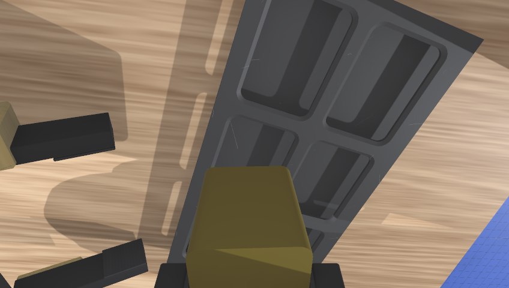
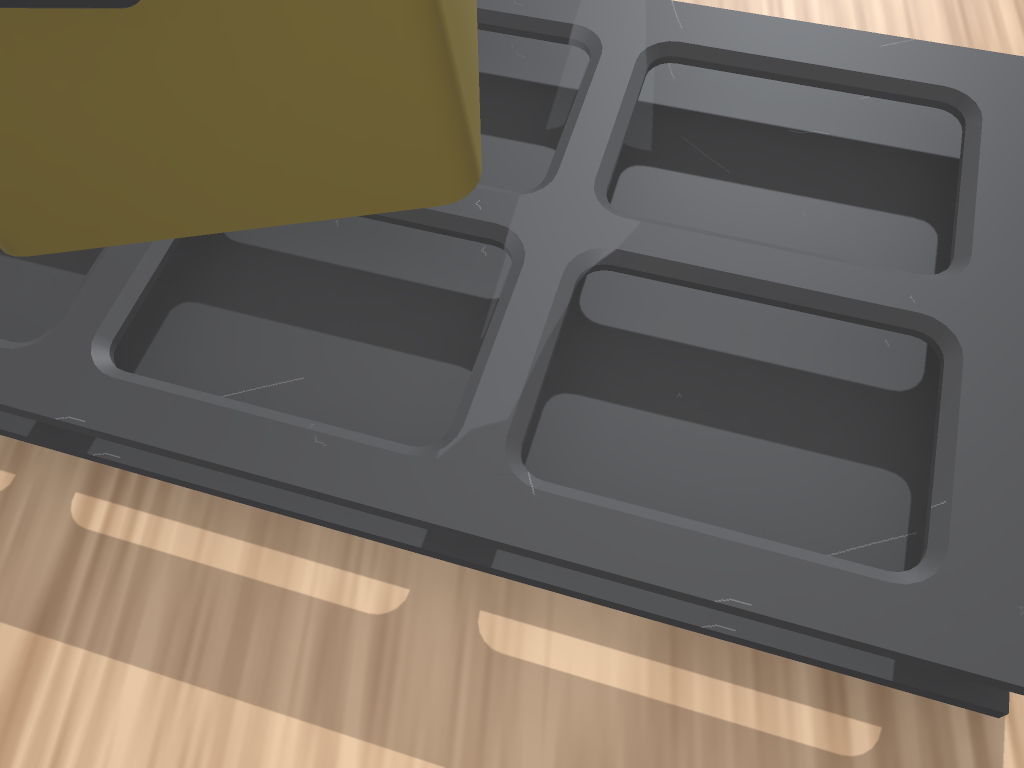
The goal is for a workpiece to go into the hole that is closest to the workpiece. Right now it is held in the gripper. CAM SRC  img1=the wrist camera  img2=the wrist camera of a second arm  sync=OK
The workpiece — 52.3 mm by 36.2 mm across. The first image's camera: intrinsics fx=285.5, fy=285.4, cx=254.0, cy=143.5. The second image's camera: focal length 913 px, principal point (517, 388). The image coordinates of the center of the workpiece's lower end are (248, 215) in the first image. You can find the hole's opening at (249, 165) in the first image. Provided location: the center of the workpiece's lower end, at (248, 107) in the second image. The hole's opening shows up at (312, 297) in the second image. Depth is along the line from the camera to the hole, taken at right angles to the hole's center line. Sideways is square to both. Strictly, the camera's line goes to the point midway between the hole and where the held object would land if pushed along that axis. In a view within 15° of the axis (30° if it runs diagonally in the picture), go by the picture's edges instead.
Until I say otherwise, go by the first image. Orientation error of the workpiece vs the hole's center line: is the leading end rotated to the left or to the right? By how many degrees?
1° left
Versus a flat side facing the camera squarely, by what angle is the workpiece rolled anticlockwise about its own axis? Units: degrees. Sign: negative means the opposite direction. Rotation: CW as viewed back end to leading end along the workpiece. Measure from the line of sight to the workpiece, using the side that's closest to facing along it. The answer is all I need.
0
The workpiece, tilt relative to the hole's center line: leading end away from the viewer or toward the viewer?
Away
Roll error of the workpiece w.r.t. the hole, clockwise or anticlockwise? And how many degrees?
19° anticlockwise
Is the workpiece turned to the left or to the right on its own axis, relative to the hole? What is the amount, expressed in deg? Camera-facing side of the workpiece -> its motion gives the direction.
19° left
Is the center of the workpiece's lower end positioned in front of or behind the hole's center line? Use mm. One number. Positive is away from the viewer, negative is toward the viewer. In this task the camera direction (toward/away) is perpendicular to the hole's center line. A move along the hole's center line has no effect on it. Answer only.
1.8
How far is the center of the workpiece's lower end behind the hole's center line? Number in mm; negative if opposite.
1.8
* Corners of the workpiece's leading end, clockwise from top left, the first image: (203, 167), (290, 165), (285, 255), (212, 258)
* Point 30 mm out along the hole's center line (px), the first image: (249, 201)
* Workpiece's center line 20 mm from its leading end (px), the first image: (248, 249)
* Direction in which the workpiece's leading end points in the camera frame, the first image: [-0.04, -0.44, 0.90]
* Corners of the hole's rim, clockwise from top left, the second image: (207, 172), (519, 239), (439, 449), (93, 358)
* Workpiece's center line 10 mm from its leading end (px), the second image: (211, 33)
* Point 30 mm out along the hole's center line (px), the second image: (252, 151)
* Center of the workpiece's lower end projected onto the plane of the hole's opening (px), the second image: (324, 300)
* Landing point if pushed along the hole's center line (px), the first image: (248, 167)
